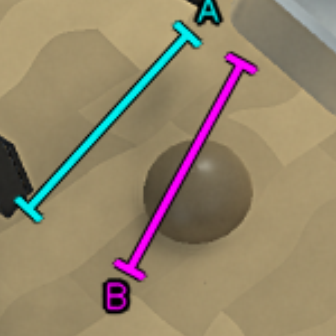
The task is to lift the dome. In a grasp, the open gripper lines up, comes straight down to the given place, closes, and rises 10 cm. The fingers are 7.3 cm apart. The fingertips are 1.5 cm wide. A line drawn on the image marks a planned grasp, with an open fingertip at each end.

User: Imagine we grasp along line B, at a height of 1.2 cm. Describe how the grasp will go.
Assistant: It slips out of the fingers as they lift.
